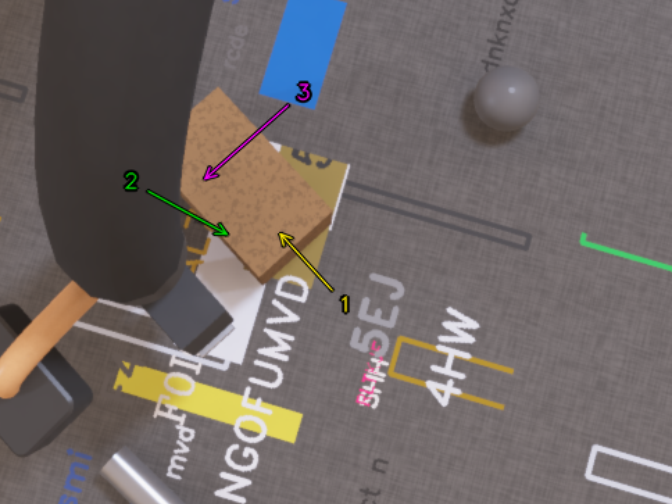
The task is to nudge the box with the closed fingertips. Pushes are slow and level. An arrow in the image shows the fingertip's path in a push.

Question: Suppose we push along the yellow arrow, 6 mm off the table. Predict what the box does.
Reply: It slides along with almost no turn.
